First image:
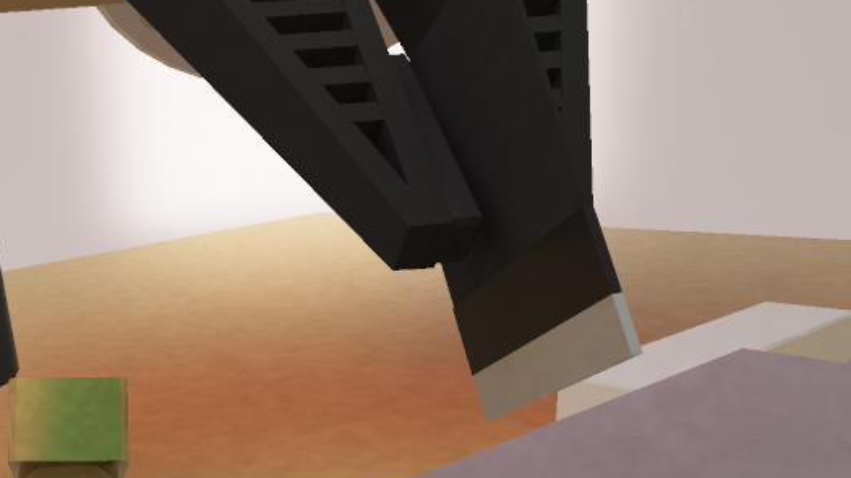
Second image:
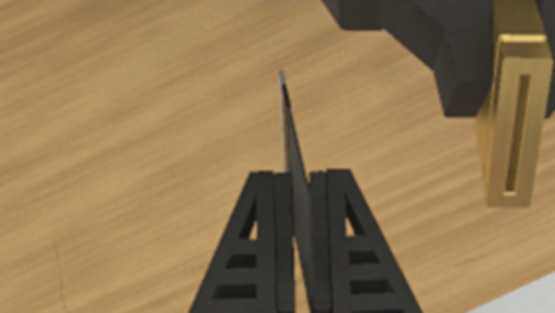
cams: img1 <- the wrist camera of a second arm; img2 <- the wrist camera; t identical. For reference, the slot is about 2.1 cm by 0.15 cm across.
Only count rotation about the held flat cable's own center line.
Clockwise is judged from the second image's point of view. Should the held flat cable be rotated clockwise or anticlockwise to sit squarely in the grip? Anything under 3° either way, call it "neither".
neither
